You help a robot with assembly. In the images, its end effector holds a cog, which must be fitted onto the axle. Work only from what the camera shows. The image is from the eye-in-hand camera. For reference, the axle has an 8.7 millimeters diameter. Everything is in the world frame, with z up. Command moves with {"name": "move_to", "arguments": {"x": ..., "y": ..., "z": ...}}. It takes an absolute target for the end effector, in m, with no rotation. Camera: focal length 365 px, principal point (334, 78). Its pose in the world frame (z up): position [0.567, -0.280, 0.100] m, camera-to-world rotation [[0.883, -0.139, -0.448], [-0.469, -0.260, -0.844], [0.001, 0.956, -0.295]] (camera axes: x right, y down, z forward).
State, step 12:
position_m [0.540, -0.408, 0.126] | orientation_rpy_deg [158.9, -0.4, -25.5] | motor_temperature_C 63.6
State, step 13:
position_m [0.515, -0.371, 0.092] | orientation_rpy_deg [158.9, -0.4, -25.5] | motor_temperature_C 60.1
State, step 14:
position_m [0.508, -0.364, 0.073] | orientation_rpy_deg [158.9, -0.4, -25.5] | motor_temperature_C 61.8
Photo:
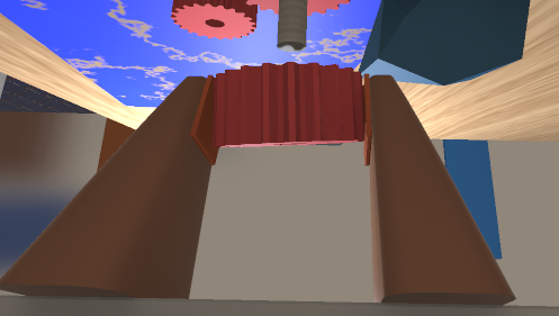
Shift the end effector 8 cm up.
{"name": "move_to", "arguments": {"x": 0.508, "y": -0.364, "z": 0.153}}
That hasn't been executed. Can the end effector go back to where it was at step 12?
{"name": "move_to", "arguments": {"x": 0.540, "y": -0.408, "z": 0.126}}
